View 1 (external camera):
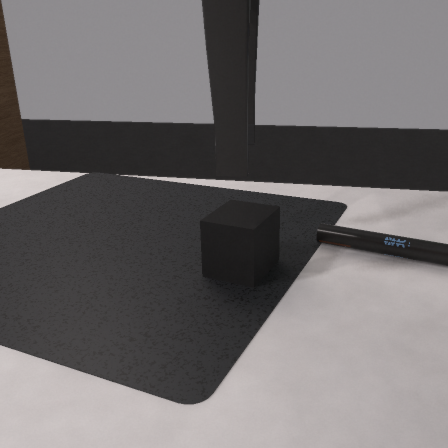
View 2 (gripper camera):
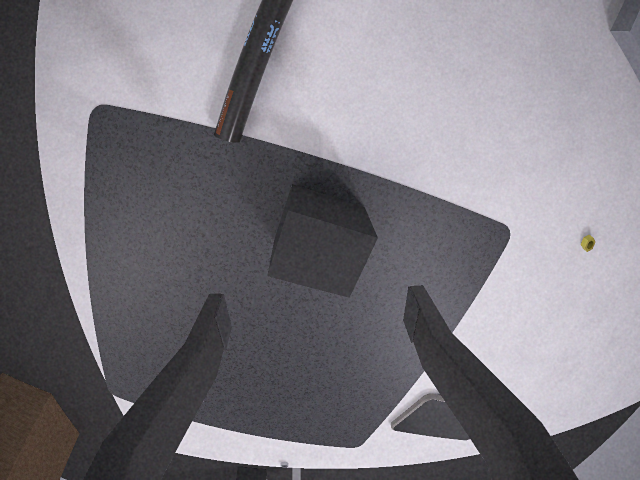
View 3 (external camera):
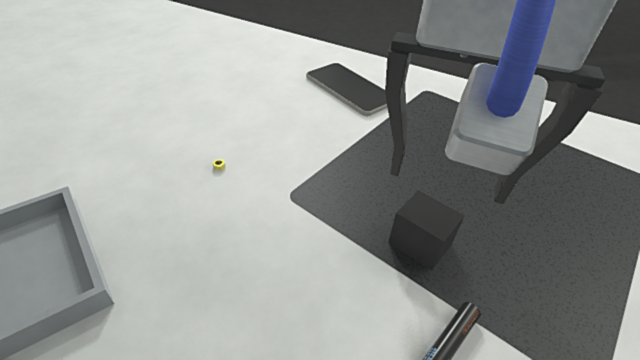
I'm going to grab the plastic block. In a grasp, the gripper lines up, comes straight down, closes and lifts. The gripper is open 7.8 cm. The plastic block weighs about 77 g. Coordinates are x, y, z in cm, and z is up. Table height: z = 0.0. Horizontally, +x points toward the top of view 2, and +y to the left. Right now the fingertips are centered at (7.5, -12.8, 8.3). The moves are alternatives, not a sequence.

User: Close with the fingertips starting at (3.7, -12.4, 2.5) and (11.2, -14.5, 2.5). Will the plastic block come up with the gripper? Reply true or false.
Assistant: true

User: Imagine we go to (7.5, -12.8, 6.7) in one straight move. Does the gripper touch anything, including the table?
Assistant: No

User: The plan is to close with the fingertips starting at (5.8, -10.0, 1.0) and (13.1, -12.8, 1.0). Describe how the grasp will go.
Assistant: It's held firmly, and lifts cleanly.

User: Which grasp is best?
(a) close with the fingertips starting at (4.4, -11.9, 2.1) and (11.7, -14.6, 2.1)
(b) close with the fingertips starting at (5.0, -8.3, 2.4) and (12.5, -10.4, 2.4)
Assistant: (a)

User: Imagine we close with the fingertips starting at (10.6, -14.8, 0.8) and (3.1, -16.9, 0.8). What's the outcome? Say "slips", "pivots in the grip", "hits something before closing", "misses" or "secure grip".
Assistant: slips

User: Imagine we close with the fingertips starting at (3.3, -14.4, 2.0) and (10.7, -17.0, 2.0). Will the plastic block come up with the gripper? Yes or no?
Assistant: Yes

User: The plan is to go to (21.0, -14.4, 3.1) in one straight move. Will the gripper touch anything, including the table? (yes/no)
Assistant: no

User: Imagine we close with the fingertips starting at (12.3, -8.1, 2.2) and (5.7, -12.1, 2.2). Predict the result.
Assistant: A finger hits the plastic block on the way in.

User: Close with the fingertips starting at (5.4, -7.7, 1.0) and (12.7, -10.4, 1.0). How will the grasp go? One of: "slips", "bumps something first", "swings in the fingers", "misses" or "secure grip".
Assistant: misses

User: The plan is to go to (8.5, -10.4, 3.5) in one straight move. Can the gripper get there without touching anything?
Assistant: No

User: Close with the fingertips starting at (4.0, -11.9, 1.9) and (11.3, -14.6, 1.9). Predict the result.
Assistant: It's held firmly, and lifts cleanly.

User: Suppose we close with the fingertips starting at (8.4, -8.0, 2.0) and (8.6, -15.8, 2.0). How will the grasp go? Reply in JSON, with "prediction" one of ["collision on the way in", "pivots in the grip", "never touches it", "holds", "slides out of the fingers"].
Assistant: {"prediction": "collision on the way in"}

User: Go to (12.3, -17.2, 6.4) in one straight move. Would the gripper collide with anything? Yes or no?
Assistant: No
